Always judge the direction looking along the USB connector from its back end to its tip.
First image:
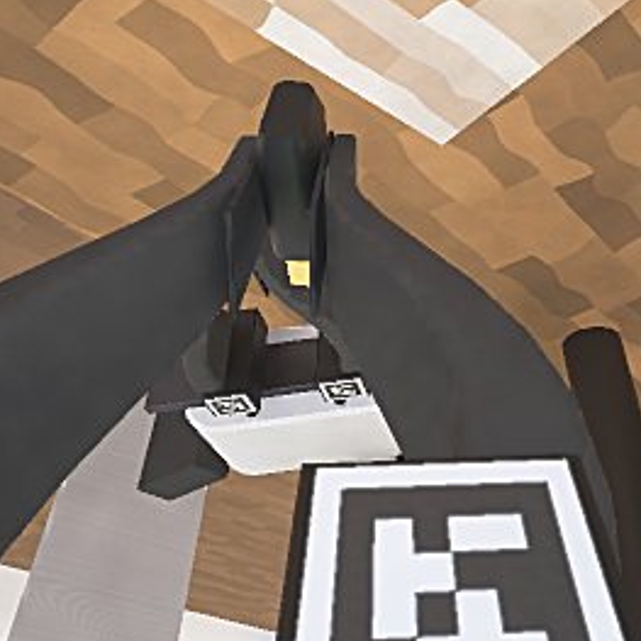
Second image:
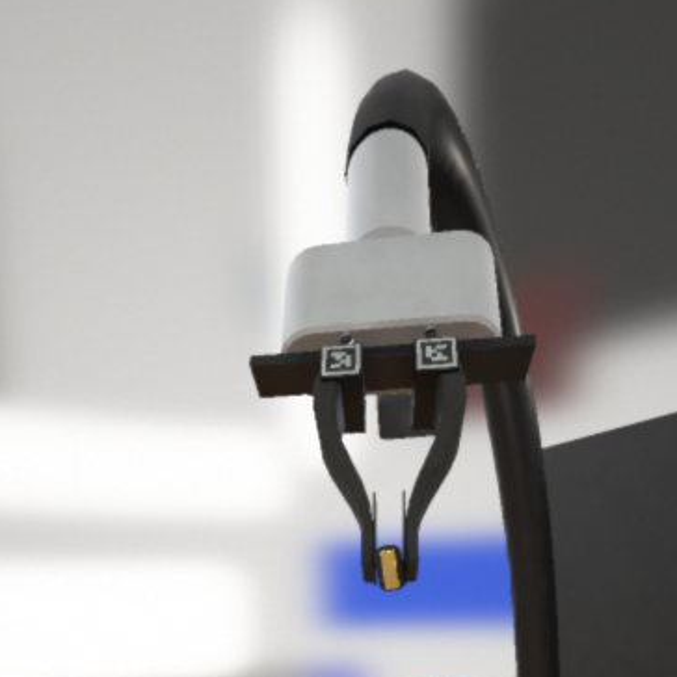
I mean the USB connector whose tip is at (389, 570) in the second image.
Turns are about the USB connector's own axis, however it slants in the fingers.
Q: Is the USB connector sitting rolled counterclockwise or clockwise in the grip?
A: Clockwise
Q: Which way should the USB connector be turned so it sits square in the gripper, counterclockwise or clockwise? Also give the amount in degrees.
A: 8° counterclockwise
